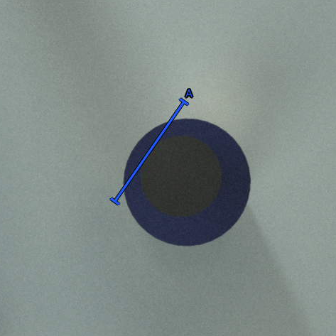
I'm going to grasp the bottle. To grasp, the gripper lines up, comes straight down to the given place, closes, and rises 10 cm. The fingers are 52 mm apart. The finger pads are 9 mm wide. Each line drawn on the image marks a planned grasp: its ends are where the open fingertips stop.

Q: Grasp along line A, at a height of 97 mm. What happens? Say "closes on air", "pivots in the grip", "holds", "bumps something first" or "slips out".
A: slips out
